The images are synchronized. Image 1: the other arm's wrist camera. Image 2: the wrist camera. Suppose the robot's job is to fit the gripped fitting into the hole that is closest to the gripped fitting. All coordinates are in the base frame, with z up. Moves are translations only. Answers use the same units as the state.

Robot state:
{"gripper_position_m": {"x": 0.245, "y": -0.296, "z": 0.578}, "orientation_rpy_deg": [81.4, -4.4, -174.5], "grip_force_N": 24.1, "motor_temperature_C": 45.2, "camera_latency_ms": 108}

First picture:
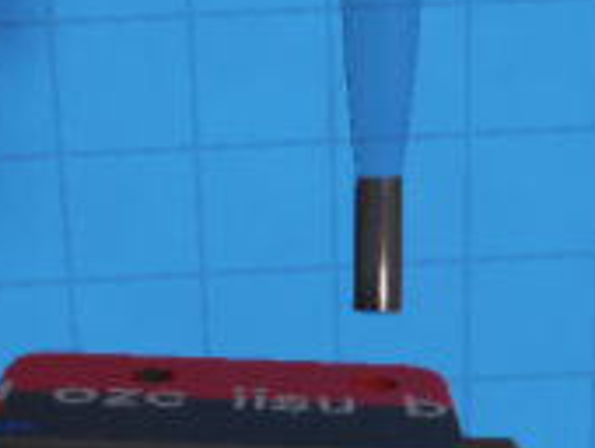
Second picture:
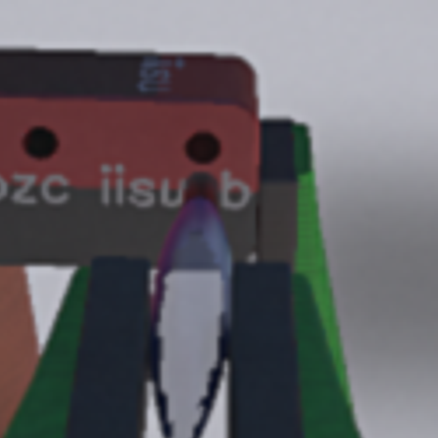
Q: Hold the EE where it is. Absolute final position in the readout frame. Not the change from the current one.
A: {"x": 0.245, "y": -0.296, "z": 0.578}
